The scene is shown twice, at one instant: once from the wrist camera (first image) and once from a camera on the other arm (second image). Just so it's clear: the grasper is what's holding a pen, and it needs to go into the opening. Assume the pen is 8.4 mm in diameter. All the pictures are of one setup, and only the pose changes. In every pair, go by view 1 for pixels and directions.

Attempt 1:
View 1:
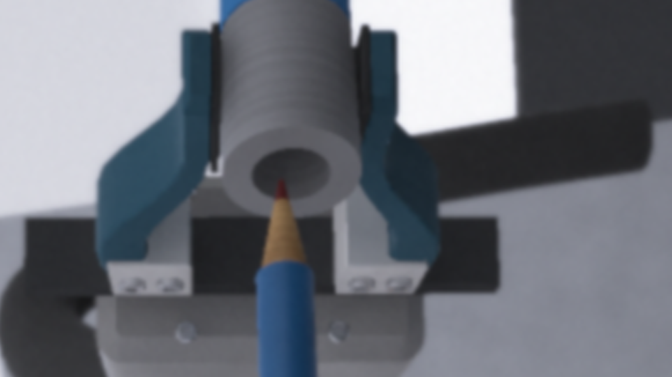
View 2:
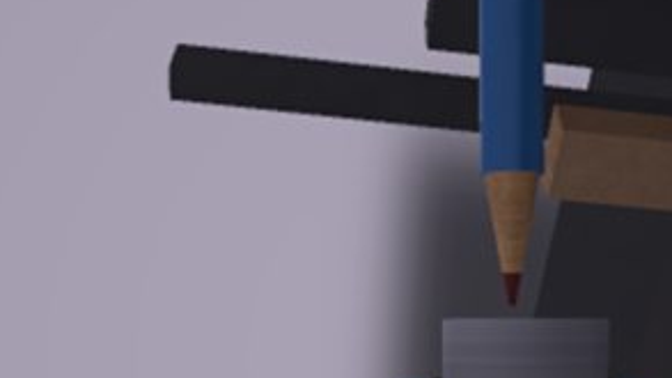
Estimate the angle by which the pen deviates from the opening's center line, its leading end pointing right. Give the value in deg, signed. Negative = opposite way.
0
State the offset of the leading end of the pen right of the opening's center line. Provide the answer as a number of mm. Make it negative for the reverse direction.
-1.5
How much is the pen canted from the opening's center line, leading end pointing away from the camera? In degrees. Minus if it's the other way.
0
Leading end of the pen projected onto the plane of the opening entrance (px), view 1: (281, 171)

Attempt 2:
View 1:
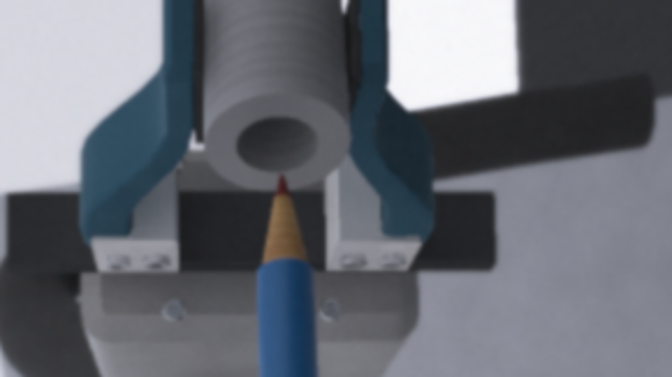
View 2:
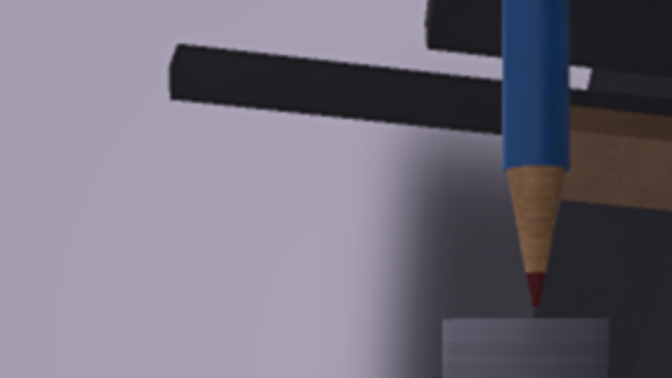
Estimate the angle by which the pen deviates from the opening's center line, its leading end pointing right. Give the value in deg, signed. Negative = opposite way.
0
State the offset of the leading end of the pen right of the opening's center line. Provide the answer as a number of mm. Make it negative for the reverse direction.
0.6
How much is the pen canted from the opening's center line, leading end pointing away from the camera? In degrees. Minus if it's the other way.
0
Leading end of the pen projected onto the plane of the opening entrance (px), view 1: (281, 167)
